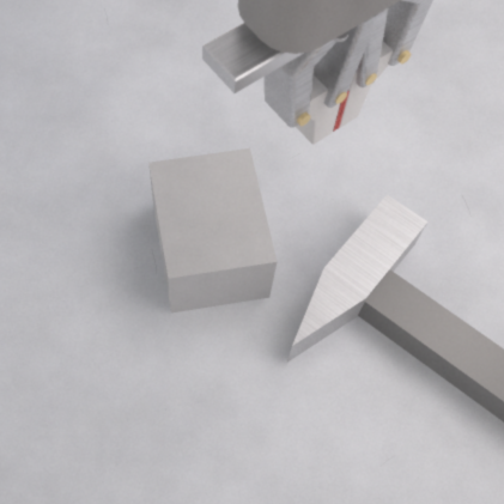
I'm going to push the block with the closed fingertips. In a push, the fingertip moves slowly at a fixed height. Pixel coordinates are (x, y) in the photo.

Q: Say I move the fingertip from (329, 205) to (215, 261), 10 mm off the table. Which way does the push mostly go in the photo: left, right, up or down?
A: left

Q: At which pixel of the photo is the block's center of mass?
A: (210, 231)

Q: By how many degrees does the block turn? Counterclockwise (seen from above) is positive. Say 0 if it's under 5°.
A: -50
